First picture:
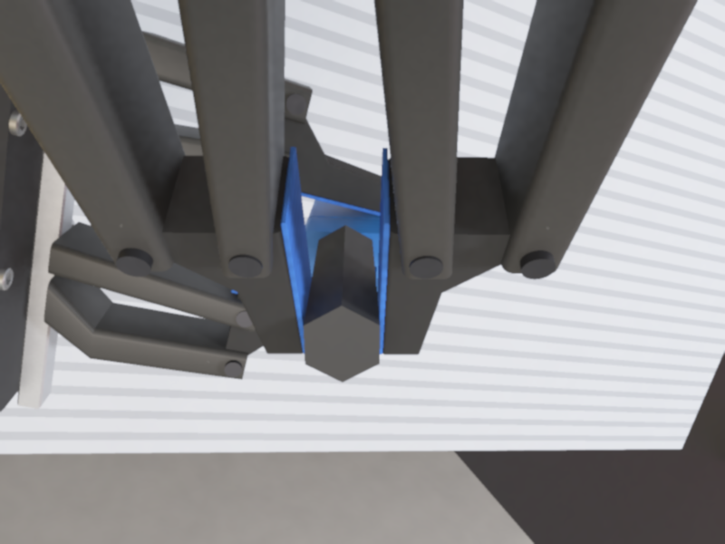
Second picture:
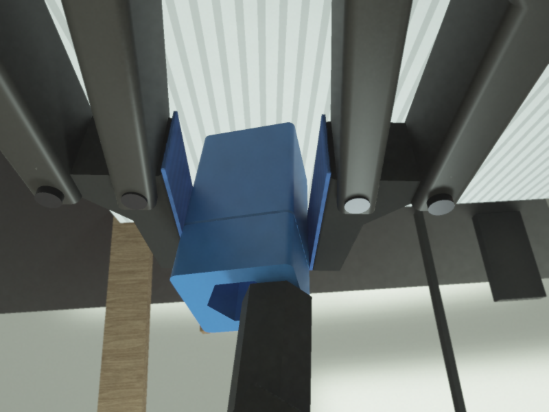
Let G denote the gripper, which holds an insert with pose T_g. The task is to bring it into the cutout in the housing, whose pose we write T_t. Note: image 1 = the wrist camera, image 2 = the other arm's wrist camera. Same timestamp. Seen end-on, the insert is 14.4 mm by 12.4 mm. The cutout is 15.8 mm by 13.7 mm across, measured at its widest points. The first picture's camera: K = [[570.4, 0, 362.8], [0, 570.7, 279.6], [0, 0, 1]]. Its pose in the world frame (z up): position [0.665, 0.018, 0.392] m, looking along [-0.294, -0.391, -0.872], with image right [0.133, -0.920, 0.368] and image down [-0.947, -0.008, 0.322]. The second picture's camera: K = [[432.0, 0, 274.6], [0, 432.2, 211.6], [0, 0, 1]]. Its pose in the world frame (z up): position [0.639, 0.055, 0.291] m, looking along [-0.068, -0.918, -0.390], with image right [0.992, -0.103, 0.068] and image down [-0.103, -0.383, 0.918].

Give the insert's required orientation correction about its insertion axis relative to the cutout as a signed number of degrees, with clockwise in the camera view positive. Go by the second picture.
2°

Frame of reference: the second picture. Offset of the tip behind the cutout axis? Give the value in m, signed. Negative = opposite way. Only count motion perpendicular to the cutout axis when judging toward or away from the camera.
-0.0025

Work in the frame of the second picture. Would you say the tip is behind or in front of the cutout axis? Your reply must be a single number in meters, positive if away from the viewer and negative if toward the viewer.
-0.0025

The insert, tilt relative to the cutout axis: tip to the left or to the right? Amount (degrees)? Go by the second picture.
right, 2°

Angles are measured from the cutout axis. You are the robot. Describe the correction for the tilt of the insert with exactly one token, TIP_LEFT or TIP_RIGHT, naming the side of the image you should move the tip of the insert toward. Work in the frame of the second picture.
TIP_LEFT
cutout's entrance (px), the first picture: (347, 281)
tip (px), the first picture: (345, 254)
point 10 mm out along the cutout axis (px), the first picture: (346, 297)
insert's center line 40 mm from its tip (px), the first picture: (342, 337)
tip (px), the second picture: (276, 299)
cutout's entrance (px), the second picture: (243, 302)
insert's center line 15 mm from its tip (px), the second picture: (270, 374)
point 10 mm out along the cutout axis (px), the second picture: (239, 348)
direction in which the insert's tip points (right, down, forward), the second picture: [0.07, -0.74, 0.67]
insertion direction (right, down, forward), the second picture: [0.04, -0.72, 0.70]
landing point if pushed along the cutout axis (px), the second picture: (276, 297)
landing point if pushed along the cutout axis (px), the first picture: (345, 253)
